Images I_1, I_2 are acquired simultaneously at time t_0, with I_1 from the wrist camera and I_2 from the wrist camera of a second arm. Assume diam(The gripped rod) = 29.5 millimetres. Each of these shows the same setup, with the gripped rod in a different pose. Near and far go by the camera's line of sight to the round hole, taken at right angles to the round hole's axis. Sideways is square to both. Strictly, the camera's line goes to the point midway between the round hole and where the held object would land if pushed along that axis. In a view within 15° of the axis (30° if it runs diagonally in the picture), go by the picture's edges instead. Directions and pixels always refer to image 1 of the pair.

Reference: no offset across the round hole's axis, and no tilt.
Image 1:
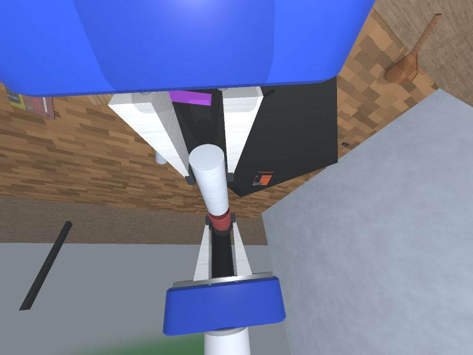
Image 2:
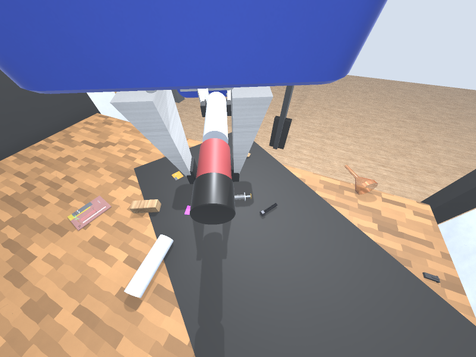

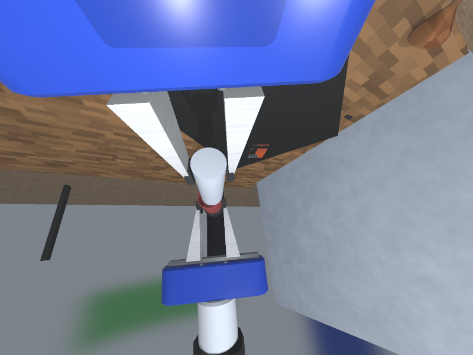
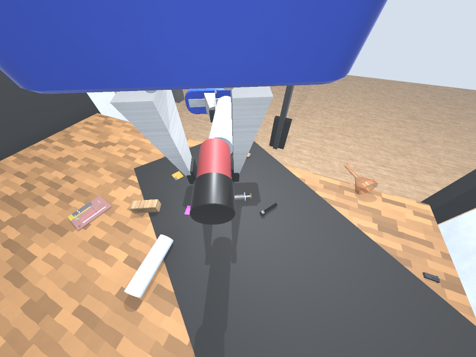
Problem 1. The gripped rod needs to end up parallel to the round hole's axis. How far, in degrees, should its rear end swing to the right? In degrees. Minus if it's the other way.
-5
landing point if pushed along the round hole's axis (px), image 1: (212, 195)
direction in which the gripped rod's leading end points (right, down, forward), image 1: [-0.11, 0.35, 0.93]

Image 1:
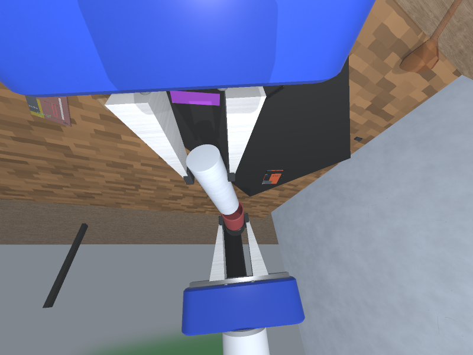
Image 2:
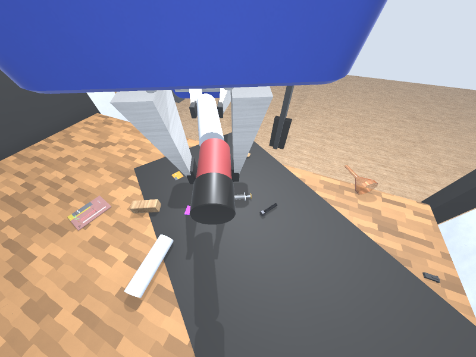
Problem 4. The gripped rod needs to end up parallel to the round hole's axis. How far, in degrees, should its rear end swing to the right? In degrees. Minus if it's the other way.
7
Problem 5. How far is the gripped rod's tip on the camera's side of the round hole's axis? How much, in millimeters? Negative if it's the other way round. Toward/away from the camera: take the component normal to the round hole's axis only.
-2.4
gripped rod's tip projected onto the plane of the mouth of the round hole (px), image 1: (229, 208)
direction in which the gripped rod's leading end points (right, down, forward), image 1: [0.18, 0.53, 0.83]
